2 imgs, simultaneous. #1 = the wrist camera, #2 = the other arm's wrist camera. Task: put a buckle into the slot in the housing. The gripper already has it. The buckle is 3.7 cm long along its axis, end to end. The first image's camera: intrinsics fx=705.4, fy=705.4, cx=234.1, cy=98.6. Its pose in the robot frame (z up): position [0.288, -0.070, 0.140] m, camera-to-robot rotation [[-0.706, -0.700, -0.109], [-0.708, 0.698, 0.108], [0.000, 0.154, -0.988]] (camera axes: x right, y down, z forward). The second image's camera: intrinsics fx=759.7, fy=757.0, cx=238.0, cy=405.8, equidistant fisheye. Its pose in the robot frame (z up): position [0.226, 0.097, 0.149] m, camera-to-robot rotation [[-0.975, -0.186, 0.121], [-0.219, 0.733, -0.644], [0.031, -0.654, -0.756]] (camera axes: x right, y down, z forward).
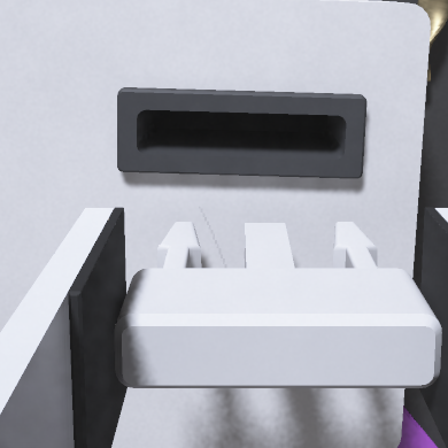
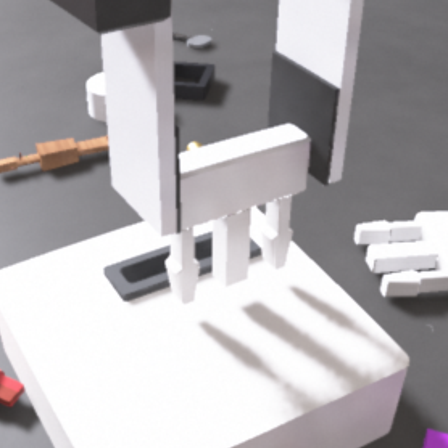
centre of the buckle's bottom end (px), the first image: (264, 239)
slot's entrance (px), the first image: (241, 134)
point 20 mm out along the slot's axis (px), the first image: (242, 164)
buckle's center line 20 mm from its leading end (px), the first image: (270, 290)
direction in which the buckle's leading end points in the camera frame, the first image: [0.00, -0.15, 0.99]
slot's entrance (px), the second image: (183, 256)
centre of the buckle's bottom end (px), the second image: (230, 278)
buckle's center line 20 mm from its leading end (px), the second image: (232, 212)
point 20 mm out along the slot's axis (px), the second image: (182, 192)
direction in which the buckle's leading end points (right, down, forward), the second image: [-0.03, 0.65, 0.76]
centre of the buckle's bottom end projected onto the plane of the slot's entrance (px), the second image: (229, 287)
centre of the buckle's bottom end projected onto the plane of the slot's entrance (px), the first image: (263, 233)

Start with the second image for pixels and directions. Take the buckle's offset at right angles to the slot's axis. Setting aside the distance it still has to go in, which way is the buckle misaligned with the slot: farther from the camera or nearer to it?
Nearer

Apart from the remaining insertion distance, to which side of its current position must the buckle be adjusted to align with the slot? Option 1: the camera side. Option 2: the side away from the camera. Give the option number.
2

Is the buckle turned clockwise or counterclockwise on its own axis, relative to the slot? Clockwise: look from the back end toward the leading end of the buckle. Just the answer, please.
counterclockwise

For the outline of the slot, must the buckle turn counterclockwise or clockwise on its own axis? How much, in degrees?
2° clockwise

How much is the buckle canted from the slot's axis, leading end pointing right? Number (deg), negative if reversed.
0

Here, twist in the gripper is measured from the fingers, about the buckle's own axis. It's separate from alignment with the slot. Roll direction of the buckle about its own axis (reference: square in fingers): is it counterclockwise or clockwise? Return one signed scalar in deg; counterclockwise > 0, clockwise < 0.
0
